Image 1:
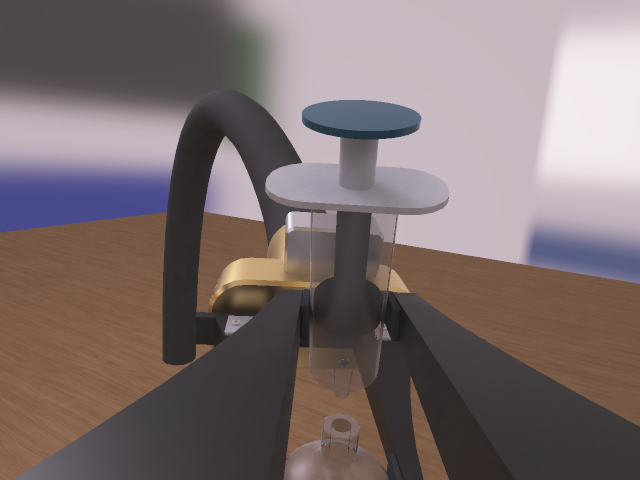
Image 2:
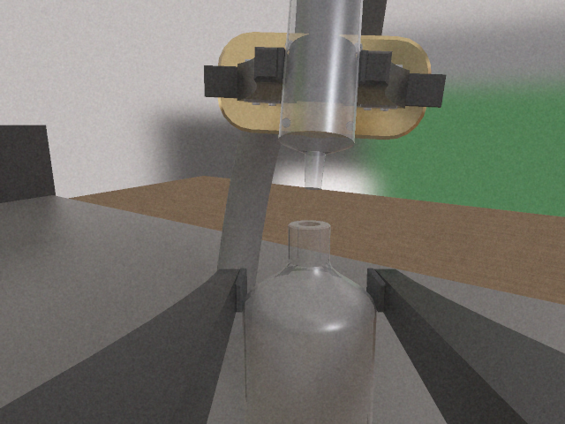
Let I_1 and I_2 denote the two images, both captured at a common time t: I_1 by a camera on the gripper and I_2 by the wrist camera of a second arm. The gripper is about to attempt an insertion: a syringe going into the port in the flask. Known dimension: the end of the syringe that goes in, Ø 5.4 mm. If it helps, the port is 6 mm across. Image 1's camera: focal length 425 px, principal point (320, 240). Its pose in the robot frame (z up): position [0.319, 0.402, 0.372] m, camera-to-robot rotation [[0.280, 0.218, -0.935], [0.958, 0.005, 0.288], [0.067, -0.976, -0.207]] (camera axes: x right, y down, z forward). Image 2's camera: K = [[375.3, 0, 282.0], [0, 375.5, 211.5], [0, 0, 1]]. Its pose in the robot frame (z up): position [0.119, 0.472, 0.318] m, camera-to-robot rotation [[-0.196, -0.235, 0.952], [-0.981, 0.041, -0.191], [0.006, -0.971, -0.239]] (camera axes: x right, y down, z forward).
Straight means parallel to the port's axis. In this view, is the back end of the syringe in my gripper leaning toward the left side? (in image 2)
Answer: No
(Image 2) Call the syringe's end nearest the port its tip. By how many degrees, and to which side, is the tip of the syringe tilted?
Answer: 3° to the left
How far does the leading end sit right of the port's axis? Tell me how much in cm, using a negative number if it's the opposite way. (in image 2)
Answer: 0.1
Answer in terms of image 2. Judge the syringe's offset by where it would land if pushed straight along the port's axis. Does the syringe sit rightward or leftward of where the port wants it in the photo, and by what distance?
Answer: Rightward, 1 mm
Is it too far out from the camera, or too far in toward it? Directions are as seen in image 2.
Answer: Too far in toward the camera, 2 mm.
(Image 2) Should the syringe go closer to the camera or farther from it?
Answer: Farther
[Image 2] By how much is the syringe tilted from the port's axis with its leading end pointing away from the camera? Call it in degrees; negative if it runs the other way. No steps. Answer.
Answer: -15
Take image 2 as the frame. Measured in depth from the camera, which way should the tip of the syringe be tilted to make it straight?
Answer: Away from the camera
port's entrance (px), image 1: (341, 425)
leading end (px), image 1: (341, 392)
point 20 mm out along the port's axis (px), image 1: (348, 367)
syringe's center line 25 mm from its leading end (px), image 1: (345, 330)
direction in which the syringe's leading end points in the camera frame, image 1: [-0.02, 0.86, 0.51]
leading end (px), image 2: (312, 188)
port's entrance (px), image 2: (309, 223)
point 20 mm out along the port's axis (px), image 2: (309, 148)
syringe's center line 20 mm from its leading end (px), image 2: (318, 113)
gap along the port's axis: 1.0 cm
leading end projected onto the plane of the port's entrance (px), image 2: (312, 225)
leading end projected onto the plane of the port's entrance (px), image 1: (338, 420)
